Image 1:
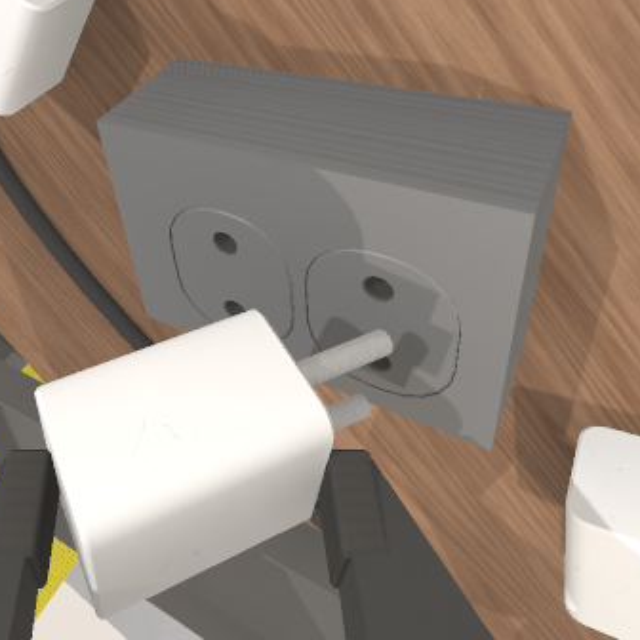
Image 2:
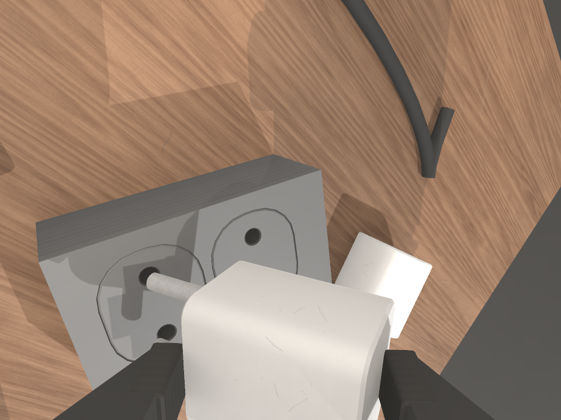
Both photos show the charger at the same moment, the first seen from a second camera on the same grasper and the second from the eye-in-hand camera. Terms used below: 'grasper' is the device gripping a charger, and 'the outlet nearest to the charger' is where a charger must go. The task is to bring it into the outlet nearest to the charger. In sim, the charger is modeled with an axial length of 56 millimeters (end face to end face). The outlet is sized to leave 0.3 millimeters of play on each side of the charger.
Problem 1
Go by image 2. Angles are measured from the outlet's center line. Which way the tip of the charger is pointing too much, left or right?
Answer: It points too much to the left.

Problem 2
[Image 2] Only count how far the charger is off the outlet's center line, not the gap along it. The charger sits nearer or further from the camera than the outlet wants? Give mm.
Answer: Nearer, 4 mm.

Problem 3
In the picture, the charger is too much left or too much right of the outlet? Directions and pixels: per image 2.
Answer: Too much left

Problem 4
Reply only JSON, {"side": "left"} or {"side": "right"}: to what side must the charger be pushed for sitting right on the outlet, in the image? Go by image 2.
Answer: {"side": "right"}

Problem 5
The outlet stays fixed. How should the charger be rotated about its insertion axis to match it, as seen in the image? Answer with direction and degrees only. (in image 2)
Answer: counterclockwise 10 degrees

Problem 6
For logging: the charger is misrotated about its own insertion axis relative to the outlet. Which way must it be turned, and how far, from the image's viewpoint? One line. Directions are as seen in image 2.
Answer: counterclockwise 10 degrees

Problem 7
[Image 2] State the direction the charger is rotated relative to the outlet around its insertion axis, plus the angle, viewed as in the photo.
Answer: clockwise, 10°

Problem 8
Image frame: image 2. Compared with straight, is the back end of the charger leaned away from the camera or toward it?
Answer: Away from the camera
